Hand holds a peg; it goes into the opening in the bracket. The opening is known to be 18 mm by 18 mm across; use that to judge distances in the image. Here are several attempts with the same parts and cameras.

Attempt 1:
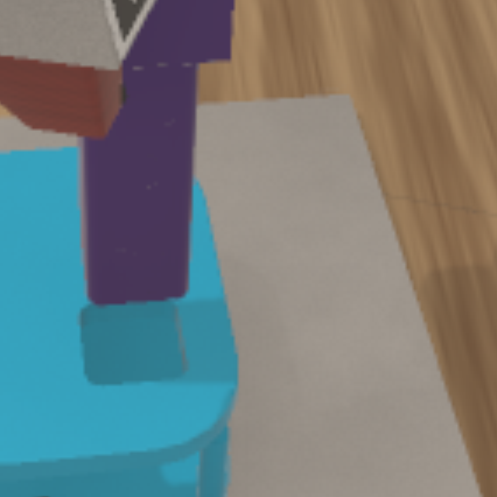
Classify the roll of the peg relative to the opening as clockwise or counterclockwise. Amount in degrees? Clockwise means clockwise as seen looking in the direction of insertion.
0°
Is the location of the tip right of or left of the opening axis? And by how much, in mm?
0.0 mm
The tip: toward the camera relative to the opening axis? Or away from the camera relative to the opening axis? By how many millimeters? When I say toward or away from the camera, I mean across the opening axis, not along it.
0.0 mm
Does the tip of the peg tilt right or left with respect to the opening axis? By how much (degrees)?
0°
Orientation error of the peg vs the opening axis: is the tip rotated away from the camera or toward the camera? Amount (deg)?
0°
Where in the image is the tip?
(133, 263)
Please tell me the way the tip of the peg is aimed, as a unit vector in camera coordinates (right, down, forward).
[-0.03, 0.76, 0.65]

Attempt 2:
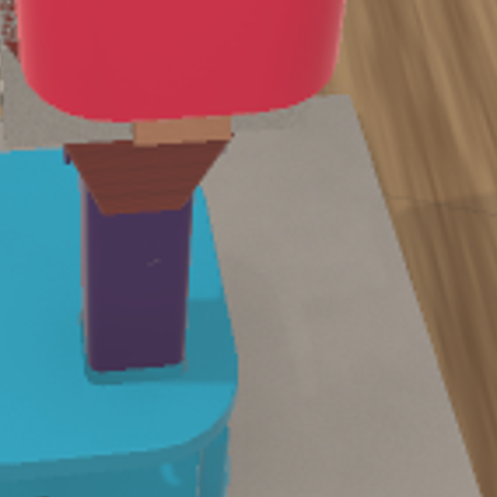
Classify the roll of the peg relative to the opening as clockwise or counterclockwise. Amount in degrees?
0°
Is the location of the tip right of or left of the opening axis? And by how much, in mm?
0.0 mm
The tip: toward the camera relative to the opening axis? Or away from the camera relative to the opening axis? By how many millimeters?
0.0 mm
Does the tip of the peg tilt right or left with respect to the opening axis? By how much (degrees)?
0°
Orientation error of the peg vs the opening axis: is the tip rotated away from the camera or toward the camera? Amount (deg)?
0°
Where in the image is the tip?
(132, 329)
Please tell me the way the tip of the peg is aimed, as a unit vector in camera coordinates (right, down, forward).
[-0.03, 0.76, 0.65]

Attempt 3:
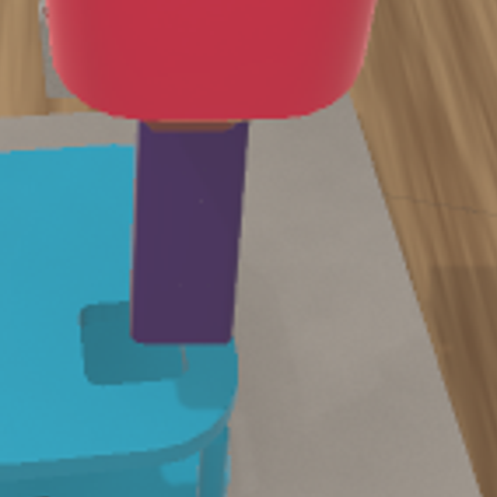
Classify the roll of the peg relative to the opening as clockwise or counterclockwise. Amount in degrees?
6° clockwise
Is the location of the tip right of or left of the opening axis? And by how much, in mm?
8.1 mm right
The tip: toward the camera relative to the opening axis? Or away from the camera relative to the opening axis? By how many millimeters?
5.7 mm toward
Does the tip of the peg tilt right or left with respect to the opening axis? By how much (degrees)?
1° left
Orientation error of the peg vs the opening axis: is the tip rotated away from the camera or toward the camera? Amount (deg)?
14° toward
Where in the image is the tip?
(180, 312)
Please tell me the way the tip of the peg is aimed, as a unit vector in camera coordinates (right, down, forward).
[-0.05, 0.89, 0.45]

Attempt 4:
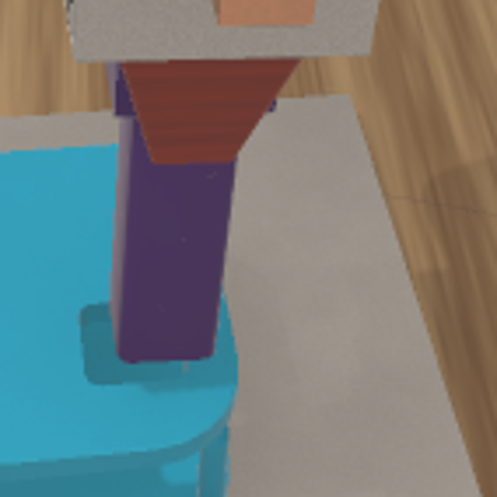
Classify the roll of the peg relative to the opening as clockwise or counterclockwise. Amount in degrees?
0°
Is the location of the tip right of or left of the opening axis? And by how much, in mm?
5.0 mm right
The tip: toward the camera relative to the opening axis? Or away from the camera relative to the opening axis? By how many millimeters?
2.0 mm toward
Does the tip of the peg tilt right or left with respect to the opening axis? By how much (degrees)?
2° left
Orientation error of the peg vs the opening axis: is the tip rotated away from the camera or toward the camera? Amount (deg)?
7° toward
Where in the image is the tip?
(161, 325)
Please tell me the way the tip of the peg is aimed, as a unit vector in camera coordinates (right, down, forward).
[-0.07, 0.82, 0.56]

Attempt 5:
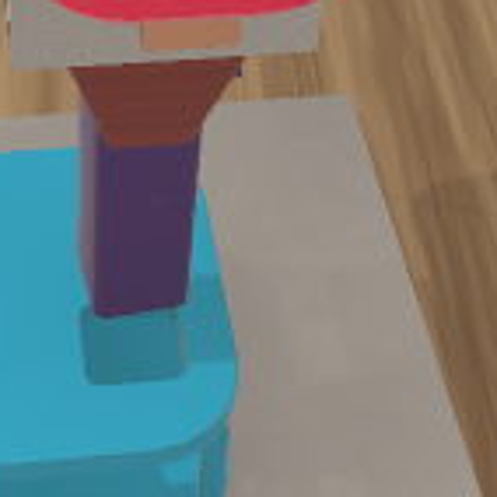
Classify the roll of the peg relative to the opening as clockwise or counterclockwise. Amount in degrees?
7° counterclockwise
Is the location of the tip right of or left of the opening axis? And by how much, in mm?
0.2 mm left
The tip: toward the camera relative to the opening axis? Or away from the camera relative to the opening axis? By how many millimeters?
4.9 mm away
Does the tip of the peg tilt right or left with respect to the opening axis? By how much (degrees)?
1° left
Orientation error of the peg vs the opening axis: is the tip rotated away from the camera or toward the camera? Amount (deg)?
0°
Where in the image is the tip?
(132, 275)
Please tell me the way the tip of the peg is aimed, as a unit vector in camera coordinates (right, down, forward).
[-0.05, 0.76, 0.65]

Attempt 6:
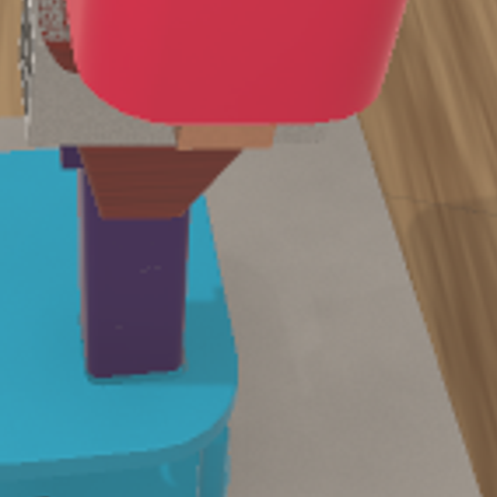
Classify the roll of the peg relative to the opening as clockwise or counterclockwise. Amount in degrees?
0°
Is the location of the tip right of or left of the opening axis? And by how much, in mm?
0.3 mm left
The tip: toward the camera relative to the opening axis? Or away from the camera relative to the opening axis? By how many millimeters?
0.5 mm toward
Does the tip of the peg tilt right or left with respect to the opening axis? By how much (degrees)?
0°
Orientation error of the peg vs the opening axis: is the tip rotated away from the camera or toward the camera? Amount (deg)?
0°
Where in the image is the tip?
(131, 335)
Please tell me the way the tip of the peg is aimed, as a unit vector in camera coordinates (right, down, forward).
[-0.03, 0.76, 0.65]

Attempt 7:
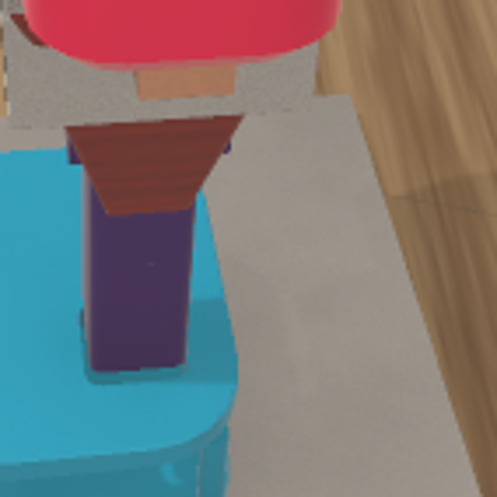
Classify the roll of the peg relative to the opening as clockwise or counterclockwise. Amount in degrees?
0°
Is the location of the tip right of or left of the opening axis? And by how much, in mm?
0.3 mm right
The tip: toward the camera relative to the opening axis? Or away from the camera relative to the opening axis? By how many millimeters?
0.0 mm
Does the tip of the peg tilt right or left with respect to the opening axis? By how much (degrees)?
0°
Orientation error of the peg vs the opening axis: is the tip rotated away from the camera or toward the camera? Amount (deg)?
0°
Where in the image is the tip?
(134, 330)
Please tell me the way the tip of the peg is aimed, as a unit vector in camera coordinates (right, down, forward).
[-0.04, 0.76, 0.65]

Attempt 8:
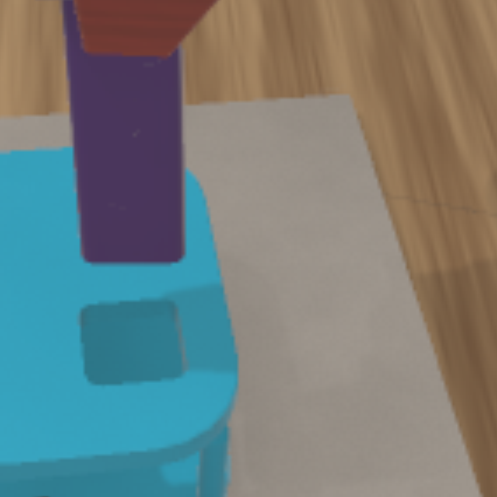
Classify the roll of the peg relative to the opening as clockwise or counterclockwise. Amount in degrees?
8° clockwise
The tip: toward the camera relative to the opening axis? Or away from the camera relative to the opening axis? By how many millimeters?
1.7 mm away
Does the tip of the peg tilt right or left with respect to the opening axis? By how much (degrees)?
3° right
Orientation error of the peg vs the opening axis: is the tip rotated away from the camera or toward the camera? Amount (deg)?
4° toward
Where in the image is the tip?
(134, 227)
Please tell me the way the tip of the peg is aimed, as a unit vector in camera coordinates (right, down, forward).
[0.02, 0.80, 0.60]
